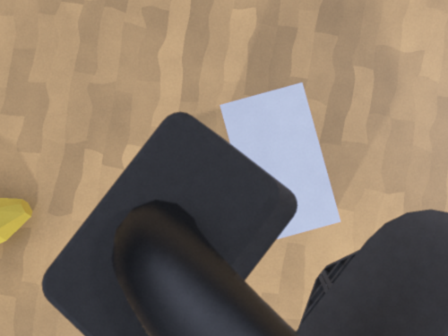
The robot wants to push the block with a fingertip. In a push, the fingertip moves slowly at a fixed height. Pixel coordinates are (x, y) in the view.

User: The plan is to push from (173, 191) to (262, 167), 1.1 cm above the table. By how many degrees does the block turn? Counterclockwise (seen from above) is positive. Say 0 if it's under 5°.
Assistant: 0
